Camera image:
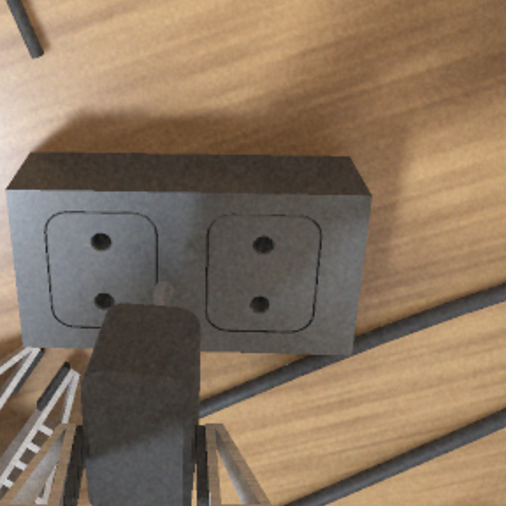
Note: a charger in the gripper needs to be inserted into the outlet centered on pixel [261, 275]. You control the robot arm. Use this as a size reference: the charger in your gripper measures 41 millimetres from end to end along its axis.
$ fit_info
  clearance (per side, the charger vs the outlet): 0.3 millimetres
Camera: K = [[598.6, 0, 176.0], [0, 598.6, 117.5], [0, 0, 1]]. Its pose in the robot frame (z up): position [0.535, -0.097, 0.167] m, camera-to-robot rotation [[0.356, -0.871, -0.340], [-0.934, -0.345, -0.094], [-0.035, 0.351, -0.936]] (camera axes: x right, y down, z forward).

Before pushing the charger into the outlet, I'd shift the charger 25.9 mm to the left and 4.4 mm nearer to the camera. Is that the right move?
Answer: Not yet. That move goes the wrong way. Tilt the charger's rear end 4.7 degrees to the right, pivoting on its tip. Shift the charger 25.9 mm to the right and 4.4 mm nearer to the camera. Then slide it straight in.
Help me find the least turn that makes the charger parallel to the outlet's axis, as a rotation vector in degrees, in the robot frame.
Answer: [5, 1, 0]
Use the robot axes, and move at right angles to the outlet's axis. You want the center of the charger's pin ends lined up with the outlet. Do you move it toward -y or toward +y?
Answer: -y
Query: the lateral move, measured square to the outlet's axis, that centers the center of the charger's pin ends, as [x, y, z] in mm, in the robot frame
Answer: [14.5, -21.9, 0.0]
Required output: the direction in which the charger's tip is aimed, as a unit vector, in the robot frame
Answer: [0.02, -0.08, -1.00]
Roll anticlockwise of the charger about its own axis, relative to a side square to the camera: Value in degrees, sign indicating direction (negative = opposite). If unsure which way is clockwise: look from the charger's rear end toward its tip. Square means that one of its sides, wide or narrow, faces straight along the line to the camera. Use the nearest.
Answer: 10.0
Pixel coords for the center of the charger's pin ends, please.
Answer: (164, 318)
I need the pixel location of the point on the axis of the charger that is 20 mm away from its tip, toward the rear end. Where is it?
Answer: (152, 376)
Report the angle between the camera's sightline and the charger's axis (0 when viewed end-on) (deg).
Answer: 39.4
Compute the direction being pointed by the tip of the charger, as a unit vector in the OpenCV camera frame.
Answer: [0.12, -0.34, 0.93]
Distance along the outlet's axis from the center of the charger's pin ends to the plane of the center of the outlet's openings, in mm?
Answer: 11.0 mm
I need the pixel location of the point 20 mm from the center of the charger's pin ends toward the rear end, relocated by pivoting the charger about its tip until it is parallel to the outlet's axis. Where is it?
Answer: (160, 376)
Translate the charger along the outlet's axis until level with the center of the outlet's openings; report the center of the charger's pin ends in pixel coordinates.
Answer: (167, 291)
